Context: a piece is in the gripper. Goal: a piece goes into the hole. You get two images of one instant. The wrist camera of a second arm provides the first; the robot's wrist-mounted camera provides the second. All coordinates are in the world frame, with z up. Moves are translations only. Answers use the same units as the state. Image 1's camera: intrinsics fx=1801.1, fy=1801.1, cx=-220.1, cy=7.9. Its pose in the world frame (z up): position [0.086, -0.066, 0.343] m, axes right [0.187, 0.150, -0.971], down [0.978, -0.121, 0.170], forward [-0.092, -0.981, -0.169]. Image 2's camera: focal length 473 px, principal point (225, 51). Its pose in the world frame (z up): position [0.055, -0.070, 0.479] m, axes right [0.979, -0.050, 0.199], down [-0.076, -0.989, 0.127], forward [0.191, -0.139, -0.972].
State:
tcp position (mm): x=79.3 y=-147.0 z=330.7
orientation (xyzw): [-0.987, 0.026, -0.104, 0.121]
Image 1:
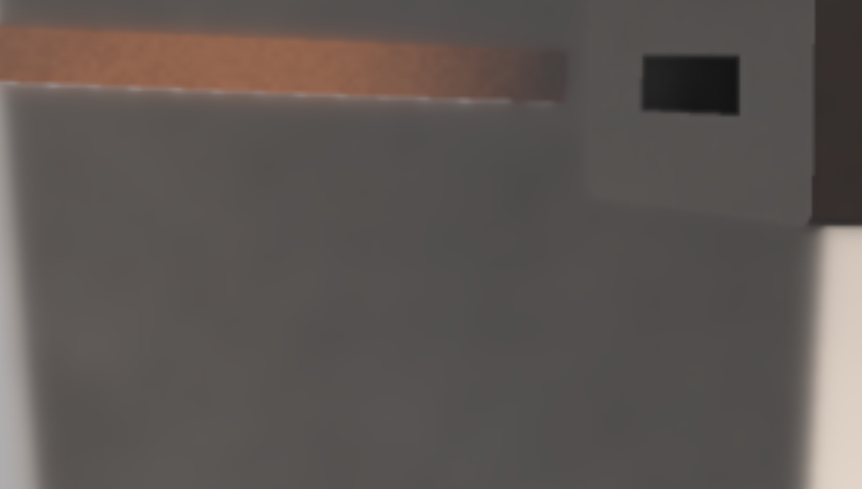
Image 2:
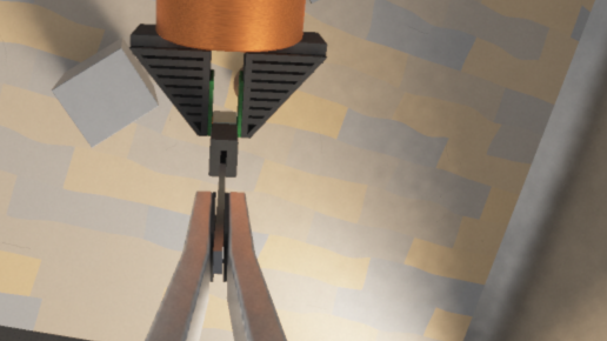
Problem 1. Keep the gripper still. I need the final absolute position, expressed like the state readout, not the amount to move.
x=79.3 y=-147.0 z=330.7
